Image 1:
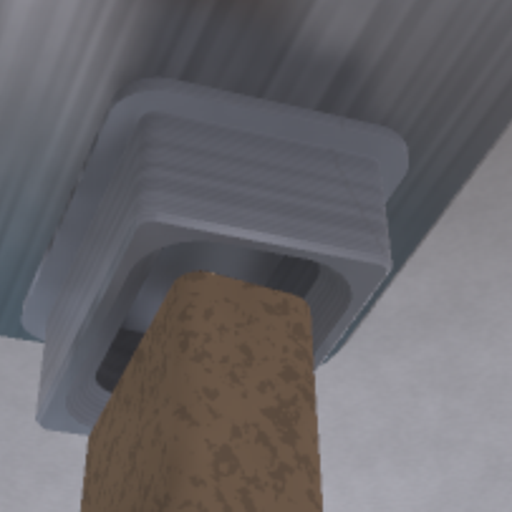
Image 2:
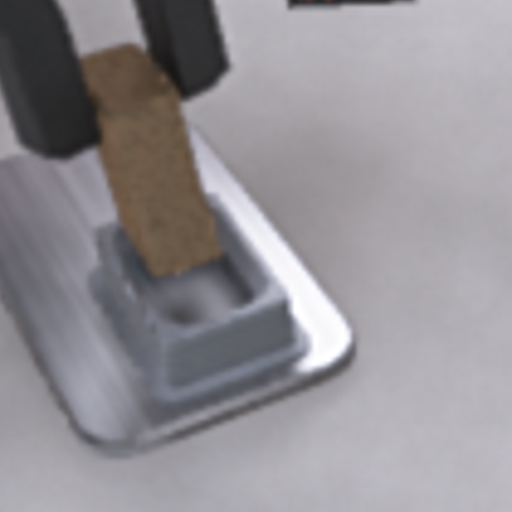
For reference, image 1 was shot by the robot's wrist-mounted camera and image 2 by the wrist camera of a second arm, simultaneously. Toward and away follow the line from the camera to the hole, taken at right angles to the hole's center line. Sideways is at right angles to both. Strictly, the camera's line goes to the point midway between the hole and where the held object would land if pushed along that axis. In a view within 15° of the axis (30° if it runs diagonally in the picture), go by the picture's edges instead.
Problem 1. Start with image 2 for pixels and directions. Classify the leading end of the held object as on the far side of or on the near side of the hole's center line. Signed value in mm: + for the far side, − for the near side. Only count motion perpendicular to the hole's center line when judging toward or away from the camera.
+2
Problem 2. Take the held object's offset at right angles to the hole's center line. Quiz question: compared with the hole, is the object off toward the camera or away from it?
Away from it
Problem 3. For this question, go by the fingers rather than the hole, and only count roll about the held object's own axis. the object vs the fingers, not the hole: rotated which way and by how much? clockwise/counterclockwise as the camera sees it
clockwise, 20.2°
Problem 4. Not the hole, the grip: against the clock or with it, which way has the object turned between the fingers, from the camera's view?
with
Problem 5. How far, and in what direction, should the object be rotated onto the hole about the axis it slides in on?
2.8 degrees counterclockwise
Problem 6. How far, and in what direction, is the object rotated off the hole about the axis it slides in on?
2.8 degrees clockwise
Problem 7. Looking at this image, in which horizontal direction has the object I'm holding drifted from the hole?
To the left.
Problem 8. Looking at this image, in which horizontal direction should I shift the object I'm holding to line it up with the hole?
To the right.
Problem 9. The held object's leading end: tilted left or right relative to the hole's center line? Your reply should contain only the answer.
right
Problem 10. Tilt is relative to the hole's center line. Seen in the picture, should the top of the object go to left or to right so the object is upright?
right
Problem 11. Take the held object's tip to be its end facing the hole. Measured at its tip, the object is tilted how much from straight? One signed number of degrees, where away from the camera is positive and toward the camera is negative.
-6.4°
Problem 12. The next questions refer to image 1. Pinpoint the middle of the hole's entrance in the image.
[202, 353]
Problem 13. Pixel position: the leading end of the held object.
[195, 370]
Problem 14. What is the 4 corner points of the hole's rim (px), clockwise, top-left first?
[172, 253], [334, 283], [226, 437], [84, 415]
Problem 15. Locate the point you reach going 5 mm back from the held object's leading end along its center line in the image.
[193, 437]
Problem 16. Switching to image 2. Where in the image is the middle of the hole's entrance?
[189, 261]
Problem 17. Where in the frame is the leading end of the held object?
[169, 237]
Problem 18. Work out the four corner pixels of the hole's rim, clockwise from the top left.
[121, 232], [199, 207], [260, 291], [178, 320]
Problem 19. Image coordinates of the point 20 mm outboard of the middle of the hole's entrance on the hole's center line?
[168, 141]
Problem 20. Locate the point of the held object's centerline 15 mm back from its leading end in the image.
[141, 142]
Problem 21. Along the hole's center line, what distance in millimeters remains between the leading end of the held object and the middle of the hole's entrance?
3 mm
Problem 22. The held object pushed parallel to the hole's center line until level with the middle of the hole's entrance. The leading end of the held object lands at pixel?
[172, 253]
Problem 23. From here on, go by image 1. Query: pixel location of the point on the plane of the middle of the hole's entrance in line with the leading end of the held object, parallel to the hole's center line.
[196, 330]
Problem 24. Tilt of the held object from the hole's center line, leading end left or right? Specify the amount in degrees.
0.7 degrees right
